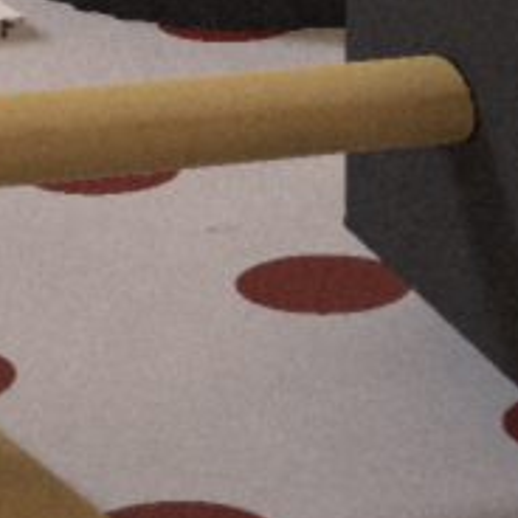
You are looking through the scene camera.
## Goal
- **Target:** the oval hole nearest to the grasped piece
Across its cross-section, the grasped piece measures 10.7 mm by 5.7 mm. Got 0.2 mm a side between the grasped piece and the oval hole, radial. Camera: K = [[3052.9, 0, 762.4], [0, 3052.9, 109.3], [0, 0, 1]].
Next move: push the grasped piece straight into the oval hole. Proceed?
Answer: Yes. It's lined up and straight, so slide it straight in.

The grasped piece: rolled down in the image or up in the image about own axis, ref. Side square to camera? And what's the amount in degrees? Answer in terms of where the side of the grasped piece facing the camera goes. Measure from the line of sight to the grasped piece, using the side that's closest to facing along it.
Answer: down, 18 degrees

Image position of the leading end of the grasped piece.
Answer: (449, 98)

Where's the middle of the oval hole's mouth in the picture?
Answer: (451, 99)

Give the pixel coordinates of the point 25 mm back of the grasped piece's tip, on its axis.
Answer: (104, 130)

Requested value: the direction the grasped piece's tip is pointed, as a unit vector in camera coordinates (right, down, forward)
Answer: [0.89, -0.09, 0.44]

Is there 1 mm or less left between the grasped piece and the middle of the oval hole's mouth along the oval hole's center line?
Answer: yes

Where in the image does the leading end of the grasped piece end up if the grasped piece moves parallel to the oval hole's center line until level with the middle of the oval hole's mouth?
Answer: (451, 97)

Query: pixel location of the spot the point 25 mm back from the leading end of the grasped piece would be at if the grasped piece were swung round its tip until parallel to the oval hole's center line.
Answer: (104, 130)

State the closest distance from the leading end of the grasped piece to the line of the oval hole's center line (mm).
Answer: 0 mm
